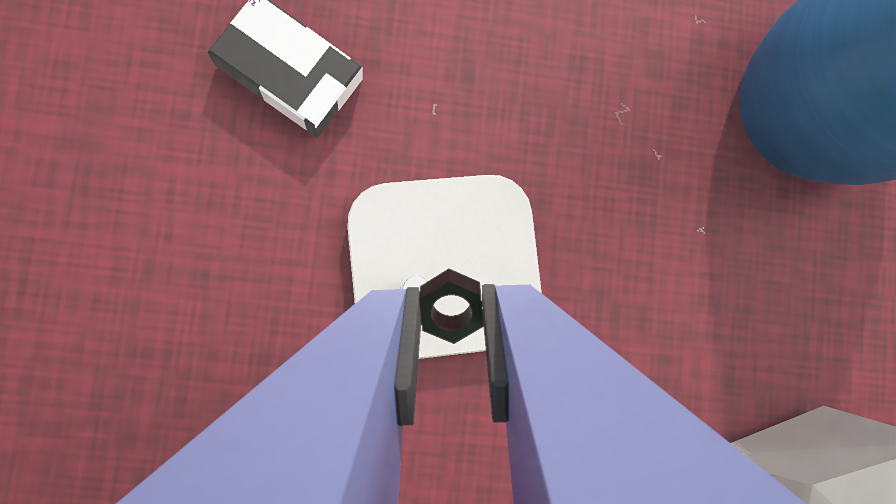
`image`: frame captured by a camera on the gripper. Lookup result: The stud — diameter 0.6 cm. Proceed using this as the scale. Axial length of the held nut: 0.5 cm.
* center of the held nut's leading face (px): (451, 298)
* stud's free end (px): (416, 289)
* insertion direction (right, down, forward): [-0.13, 0.10, 0.99]
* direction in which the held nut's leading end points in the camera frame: [0.00, -0.40, 0.92]
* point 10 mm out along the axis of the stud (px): (420, 287)
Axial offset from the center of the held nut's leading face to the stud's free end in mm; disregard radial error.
Unclear when looking along the axis: roughly 20 to 35 mm. A side view would help.
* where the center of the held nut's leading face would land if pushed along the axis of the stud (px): (432, 302)
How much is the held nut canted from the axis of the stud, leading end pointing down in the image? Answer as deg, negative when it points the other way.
-29
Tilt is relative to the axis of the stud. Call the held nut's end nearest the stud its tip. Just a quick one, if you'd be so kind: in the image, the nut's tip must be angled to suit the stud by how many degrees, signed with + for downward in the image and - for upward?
+29°
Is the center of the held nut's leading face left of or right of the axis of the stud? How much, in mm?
right, 3 mm
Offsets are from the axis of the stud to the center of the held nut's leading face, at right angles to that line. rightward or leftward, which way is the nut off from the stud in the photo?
rightward
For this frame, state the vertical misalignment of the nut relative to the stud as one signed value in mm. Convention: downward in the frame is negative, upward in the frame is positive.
-3 mm
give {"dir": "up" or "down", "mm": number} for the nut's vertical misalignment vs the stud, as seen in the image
{"dir": "down", "mm": 3}
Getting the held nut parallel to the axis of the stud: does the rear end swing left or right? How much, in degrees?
right, 6 degrees
